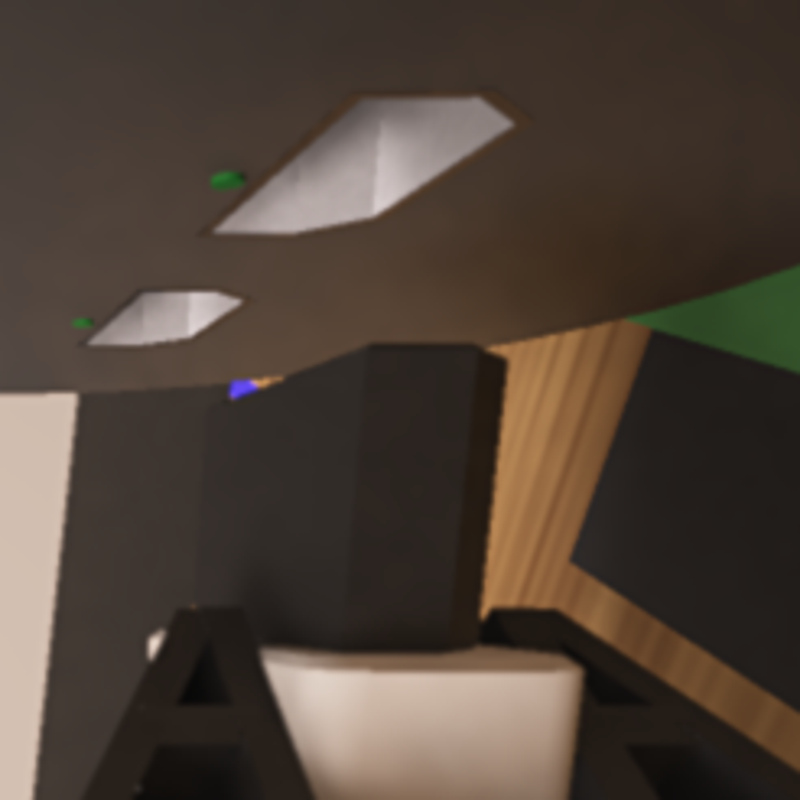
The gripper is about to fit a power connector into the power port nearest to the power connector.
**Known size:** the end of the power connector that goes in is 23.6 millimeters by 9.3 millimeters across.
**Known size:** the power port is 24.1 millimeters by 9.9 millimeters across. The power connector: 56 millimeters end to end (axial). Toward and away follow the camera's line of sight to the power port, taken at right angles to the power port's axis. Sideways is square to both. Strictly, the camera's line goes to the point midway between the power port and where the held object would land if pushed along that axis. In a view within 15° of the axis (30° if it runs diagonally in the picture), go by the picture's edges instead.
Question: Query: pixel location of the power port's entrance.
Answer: (354, 176)
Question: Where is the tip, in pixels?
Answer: (349, 380)
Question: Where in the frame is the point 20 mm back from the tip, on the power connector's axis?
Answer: (321, 708)
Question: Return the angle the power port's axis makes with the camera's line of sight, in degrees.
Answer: 74°
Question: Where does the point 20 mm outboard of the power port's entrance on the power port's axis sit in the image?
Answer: (326, 507)
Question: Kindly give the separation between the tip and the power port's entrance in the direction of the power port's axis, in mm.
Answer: 12.7 mm
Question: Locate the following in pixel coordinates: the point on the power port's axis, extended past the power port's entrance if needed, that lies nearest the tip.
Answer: (336, 390)
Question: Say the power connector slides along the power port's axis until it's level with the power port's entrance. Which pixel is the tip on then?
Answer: (369, 153)
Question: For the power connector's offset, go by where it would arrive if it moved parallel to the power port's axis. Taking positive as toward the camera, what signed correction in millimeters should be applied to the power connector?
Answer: -4.0 mm
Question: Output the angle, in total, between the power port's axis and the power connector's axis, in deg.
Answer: 0°
